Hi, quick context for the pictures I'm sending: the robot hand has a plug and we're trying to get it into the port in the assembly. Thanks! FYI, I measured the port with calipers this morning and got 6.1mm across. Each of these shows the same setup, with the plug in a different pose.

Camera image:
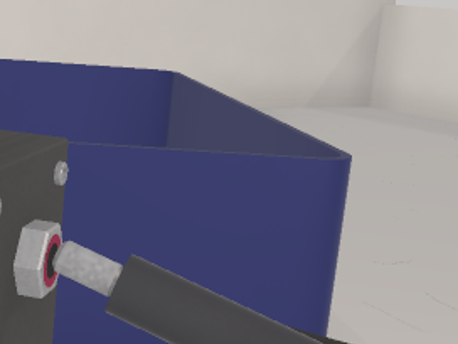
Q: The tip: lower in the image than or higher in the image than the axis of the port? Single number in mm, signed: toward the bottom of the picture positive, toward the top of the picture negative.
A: -1
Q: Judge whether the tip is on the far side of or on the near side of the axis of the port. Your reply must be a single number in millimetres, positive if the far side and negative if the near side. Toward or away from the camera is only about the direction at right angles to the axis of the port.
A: -3
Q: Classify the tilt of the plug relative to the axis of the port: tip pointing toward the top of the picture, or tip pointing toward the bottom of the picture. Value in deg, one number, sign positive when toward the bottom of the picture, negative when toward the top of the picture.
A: -16
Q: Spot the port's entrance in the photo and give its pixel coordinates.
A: [52, 260]
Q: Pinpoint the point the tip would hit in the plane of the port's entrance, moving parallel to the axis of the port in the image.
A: [48, 252]

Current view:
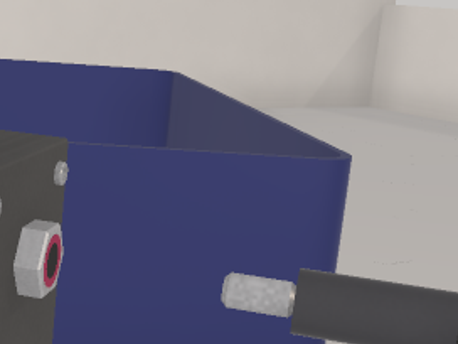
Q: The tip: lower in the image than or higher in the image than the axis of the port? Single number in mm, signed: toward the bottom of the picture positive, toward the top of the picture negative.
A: 0
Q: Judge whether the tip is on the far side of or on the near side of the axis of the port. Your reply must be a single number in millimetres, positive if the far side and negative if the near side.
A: 0
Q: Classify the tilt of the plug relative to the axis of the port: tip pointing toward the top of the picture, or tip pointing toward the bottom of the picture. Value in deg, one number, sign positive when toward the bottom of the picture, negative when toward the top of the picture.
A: 0
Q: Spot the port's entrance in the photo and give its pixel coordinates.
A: [52, 260]
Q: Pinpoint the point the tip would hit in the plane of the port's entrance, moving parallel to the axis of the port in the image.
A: [52, 260]

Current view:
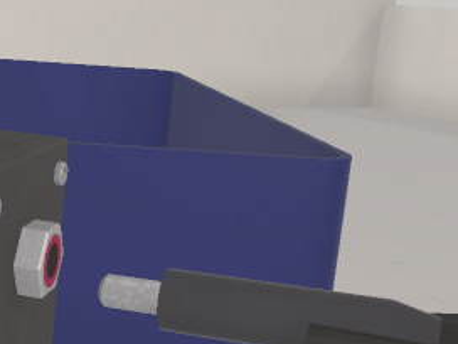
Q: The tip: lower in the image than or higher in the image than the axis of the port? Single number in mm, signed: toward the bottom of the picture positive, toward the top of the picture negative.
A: 3
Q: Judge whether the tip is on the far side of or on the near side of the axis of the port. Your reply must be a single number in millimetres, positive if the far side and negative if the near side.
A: 6
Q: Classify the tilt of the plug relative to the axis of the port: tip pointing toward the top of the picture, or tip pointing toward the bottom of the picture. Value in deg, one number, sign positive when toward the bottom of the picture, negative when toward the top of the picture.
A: 1
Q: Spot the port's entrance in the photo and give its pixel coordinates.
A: [52, 260]
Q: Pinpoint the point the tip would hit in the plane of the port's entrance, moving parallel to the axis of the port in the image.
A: [58, 282]

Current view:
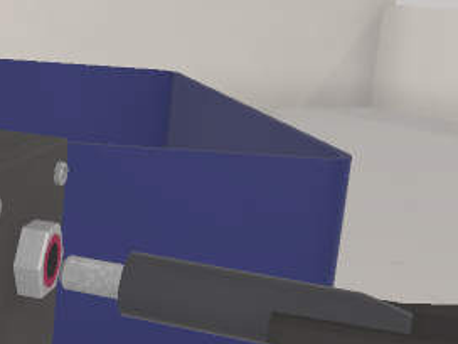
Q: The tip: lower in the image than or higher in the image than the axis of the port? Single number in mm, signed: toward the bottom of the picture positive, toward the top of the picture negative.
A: 1
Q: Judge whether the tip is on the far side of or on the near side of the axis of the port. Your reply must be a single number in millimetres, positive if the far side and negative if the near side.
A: -3
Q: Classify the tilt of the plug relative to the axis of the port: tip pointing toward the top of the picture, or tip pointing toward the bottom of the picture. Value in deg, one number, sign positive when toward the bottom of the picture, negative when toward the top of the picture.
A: -1
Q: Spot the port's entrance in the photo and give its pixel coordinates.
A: [52, 260]
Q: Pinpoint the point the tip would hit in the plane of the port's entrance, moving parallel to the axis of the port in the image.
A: [45, 268]

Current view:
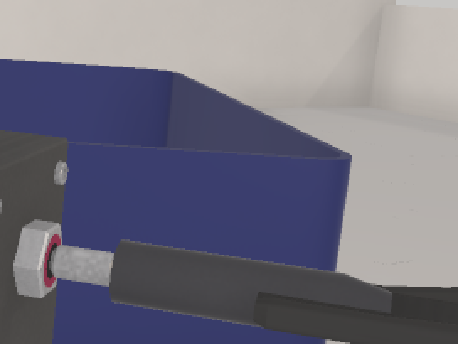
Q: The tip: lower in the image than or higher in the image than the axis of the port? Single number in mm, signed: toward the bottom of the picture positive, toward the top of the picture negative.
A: 0
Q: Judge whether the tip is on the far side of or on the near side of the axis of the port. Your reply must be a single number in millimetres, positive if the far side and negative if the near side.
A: 0
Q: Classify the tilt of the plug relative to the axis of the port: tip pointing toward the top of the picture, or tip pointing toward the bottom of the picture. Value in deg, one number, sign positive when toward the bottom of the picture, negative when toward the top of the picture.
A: 0
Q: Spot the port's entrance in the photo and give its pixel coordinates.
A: [52, 260]
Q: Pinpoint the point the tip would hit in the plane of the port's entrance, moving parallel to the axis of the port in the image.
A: [52, 260]

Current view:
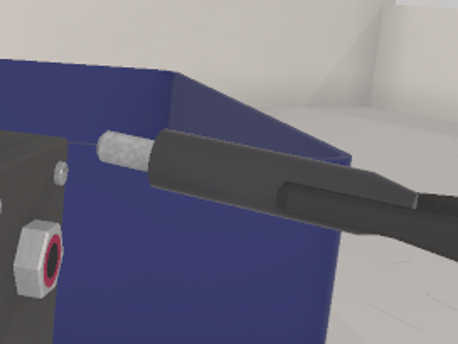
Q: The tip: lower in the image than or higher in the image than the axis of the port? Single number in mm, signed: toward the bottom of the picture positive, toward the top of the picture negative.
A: -21
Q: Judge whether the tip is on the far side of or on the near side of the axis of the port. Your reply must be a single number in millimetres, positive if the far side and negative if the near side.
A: 12
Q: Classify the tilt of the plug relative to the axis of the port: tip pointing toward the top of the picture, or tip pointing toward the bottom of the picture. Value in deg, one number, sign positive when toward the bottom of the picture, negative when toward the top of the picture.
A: -5
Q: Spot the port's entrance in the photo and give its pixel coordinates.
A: [52, 260]
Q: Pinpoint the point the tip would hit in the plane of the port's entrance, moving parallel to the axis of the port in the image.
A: [88, 143]

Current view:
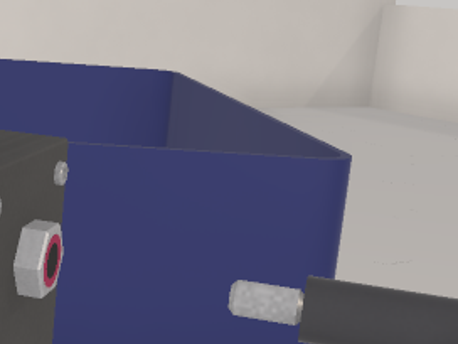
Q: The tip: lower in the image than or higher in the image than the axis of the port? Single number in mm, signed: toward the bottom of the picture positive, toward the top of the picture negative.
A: 1
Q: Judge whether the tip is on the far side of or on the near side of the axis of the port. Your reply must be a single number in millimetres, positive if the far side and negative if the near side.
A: -1
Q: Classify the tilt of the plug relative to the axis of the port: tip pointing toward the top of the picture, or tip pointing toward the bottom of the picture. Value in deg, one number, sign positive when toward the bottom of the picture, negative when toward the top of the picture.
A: 0
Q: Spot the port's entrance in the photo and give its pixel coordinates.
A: [52, 260]
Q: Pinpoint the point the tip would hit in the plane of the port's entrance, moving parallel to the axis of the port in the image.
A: [50, 266]

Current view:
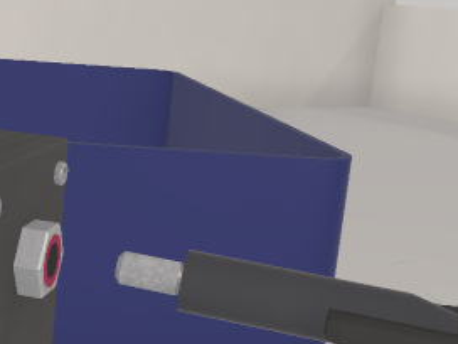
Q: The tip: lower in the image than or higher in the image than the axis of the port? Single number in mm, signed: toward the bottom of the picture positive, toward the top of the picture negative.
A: -1
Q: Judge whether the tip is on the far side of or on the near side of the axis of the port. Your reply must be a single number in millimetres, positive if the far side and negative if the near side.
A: 4
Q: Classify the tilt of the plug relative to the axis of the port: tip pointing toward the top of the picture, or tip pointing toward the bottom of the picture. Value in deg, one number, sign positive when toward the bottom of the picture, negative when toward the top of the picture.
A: -2
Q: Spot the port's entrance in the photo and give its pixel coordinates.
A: [52, 260]
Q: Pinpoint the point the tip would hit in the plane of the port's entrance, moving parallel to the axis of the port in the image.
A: [59, 257]
